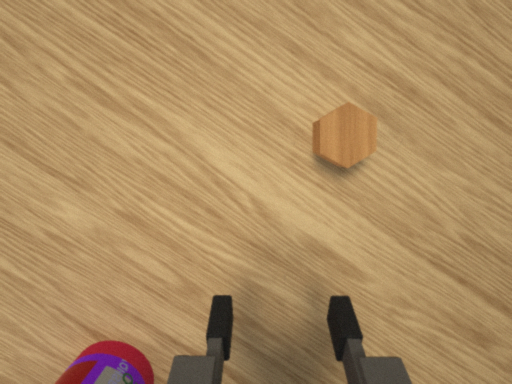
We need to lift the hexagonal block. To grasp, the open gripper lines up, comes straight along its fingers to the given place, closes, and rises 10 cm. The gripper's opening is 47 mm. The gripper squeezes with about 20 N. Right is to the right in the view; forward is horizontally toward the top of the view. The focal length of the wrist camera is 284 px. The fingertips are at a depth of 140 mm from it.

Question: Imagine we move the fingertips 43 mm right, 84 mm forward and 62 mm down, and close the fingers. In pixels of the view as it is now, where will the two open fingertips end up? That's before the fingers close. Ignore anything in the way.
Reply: (304, 138) and (376, 138)

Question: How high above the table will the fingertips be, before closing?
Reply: 14 mm

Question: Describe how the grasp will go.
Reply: It's held firmly, and lifts cleanly.
